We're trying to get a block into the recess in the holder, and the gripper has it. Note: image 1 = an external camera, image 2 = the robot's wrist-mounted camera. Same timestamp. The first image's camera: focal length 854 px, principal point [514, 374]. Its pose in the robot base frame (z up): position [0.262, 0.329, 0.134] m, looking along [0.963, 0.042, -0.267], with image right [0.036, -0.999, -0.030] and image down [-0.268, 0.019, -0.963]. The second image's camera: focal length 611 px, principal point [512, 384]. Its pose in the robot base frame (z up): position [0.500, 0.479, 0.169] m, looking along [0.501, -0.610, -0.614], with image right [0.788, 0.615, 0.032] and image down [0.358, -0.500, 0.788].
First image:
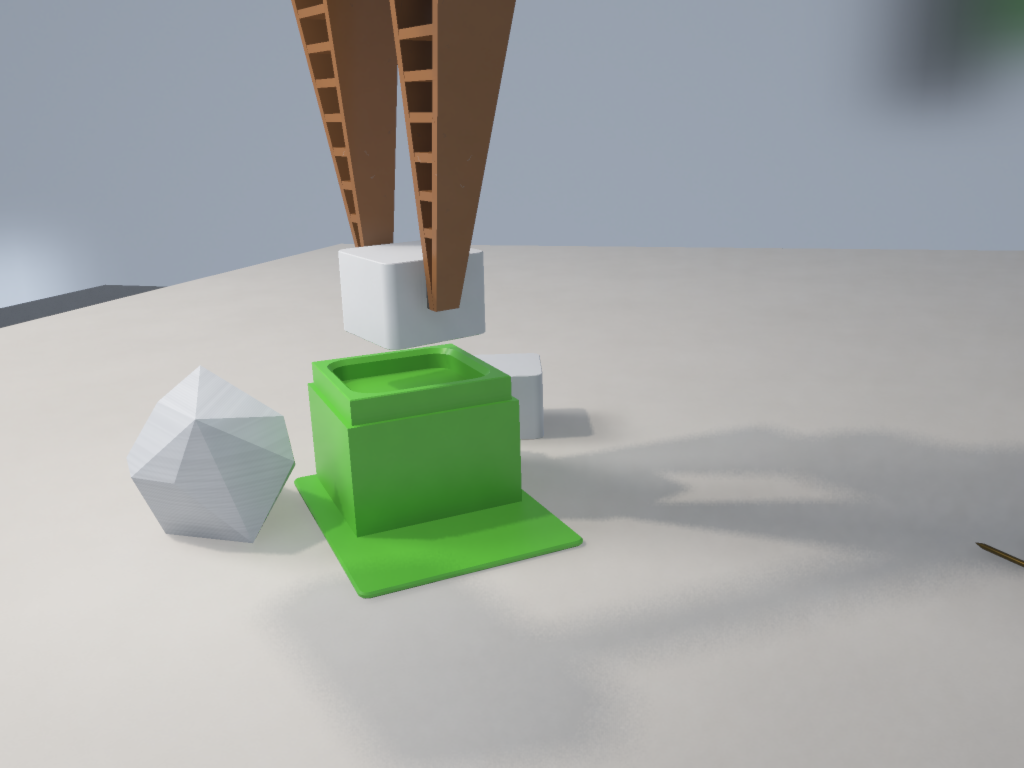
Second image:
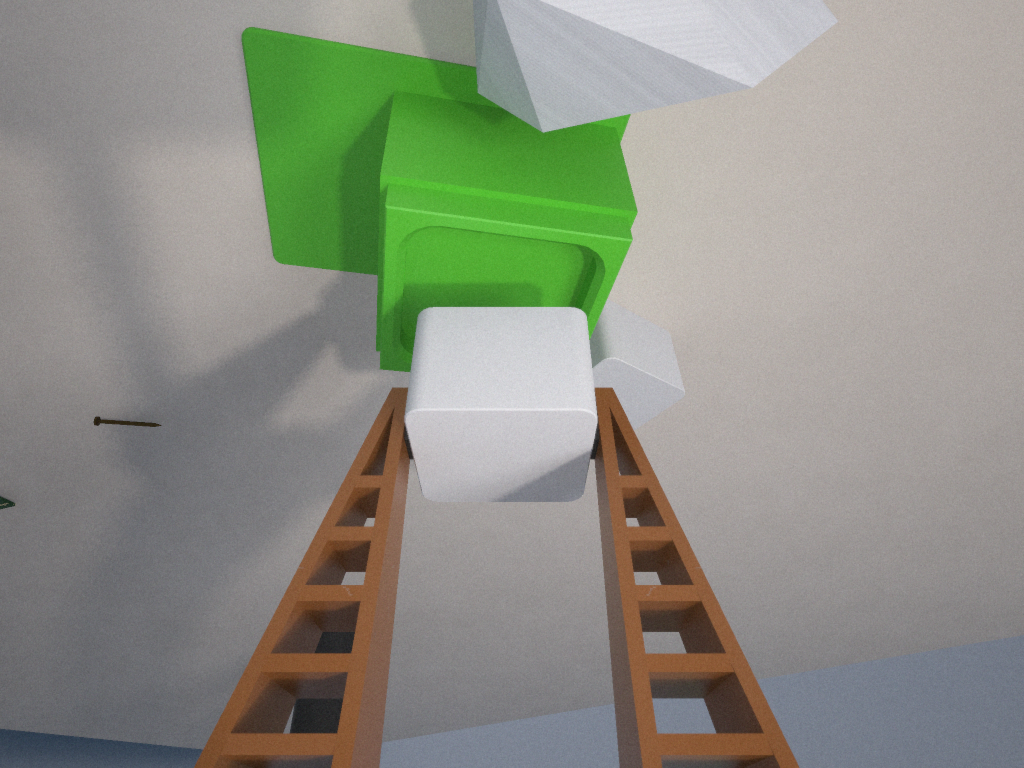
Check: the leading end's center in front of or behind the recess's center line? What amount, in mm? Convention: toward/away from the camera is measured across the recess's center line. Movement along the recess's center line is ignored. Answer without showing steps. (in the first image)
Behind, 4.8 mm

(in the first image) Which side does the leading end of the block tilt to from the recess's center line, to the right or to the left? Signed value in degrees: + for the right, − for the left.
-1

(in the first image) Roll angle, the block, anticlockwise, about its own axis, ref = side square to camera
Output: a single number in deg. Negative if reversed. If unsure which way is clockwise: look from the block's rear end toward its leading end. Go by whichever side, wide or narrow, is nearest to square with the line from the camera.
29

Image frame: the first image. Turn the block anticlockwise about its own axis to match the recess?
No

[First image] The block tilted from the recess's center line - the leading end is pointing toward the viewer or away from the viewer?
Away

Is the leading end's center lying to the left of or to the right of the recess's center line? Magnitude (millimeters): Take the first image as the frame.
Right, 3.7 mm

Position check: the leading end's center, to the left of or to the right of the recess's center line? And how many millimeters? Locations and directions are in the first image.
Right, 3.7 mm

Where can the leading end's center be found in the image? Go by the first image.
[414, 330]

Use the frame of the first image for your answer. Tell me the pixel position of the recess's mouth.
[406, 368]

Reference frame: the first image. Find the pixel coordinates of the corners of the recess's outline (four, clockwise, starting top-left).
[327, 362], [444, 347], [491, 374], [360, 394]

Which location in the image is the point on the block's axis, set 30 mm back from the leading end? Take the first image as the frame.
[410, 252]

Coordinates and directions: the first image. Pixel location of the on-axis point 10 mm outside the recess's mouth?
[405, 342]

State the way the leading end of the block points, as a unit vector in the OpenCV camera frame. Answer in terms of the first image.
[0.02, 0.96, 0.30]

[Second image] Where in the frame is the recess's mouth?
[492, 312]

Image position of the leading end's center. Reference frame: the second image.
[503, 362]

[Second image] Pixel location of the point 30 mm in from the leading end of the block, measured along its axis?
[502, 459]

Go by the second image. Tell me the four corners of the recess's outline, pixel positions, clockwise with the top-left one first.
[407, 228], [605, 254], [557, 376], [398, 360]

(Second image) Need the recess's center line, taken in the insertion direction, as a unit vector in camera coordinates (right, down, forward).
[-0.03, -0.79, 0.61]

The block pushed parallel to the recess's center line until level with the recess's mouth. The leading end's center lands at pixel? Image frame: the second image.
[502, 326]

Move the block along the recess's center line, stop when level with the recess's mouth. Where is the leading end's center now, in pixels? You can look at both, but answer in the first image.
[416, 364]
